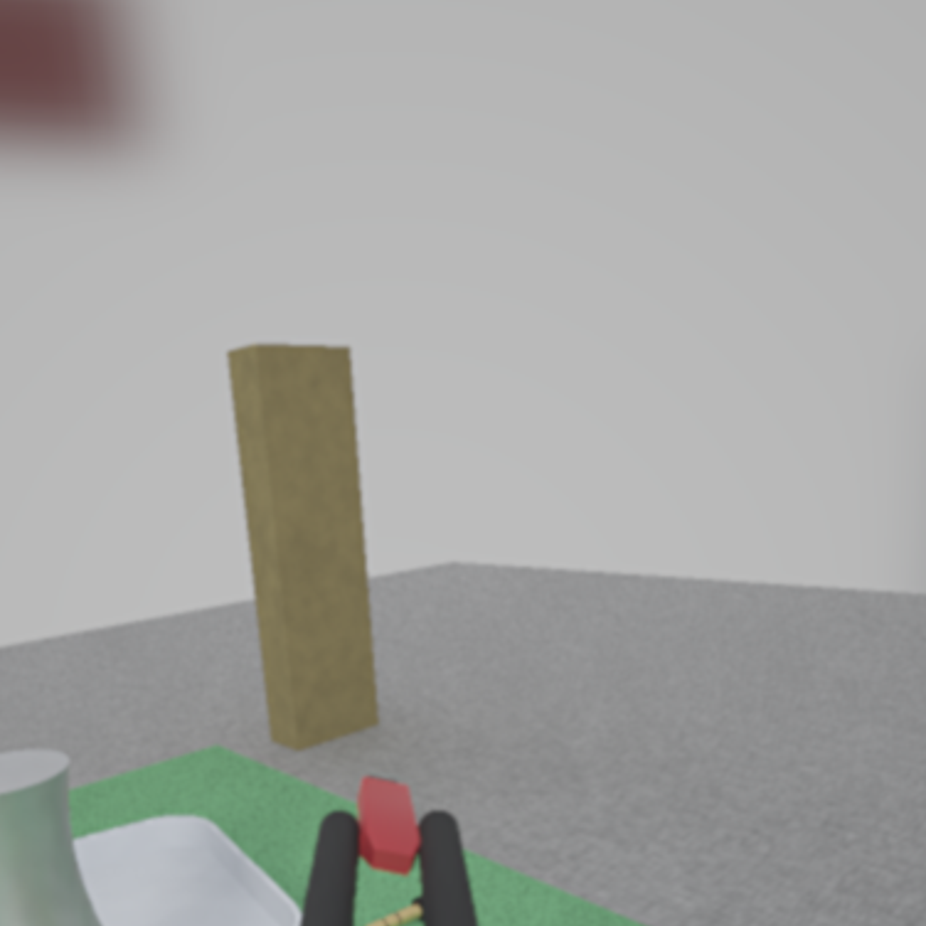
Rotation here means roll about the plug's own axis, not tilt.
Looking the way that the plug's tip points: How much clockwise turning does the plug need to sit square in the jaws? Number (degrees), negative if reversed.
-14
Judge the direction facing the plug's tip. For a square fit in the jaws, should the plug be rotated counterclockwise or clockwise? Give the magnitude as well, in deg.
Clockwise, 14°
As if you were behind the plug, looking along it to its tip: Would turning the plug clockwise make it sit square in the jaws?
No
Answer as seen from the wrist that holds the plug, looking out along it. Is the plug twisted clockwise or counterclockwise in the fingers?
Clockwise
